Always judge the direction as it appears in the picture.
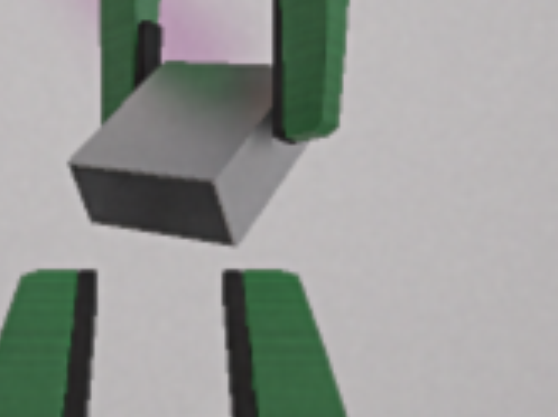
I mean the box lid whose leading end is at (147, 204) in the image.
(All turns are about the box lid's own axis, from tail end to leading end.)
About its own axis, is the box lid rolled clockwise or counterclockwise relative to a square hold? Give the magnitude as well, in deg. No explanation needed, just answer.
Clockwise, 16.2°

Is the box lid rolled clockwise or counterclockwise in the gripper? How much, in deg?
Clockwise, 16.2°
